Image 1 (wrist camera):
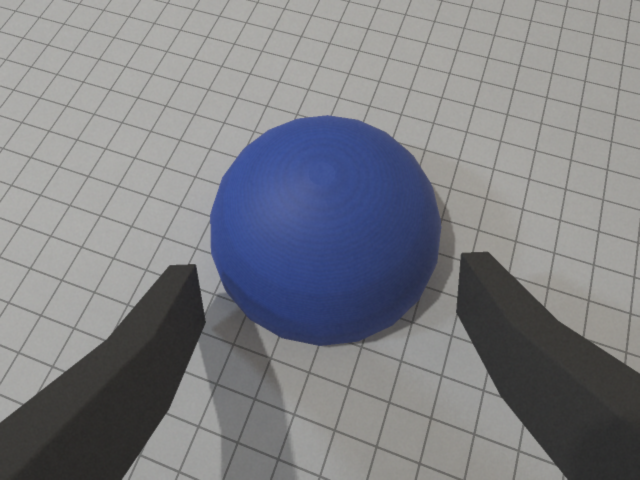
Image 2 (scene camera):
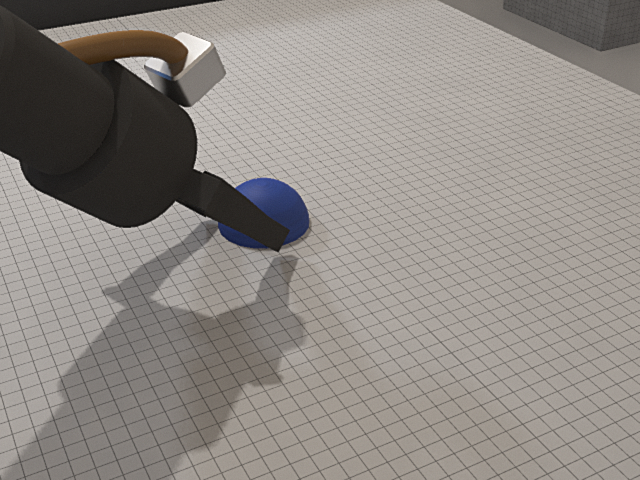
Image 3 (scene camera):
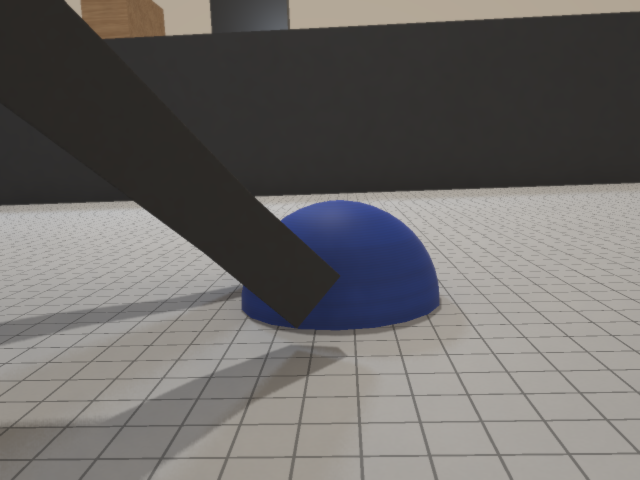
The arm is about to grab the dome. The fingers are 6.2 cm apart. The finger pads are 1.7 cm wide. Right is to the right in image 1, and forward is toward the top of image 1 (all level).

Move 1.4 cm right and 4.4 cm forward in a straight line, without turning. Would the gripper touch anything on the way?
Yes
